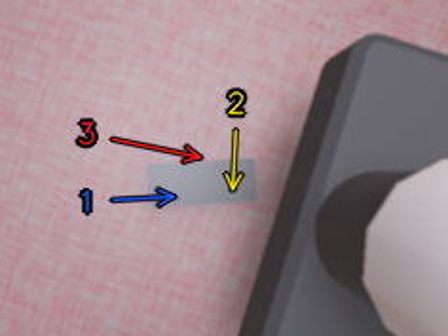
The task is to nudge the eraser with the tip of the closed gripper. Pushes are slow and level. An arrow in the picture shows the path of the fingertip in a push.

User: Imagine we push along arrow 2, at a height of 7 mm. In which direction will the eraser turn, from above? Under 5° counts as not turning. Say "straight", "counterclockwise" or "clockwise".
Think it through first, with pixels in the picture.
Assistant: The push goes from [235, 130] to [232, 189].
In the picture, it goes mostly down.
The center of mass is at [201, 182].
The push's line passes right of the center of mass.
Pushing down, right of the center of mass, turns it clockwise.
Answer: clockwise
